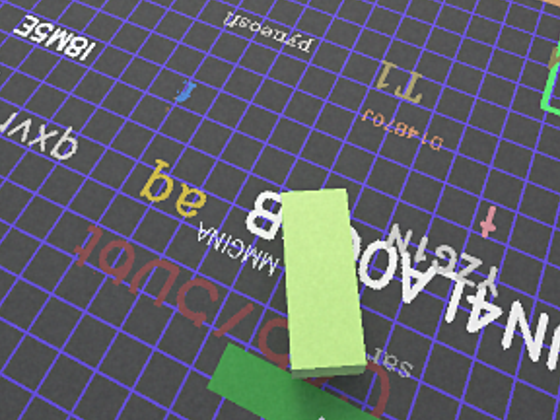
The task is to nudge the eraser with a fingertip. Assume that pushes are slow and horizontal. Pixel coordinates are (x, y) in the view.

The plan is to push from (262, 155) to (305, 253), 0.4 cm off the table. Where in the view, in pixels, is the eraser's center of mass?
(320, 278)

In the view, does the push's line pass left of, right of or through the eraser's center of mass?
Through it

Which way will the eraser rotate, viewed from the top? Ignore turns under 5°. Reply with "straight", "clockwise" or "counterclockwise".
straight
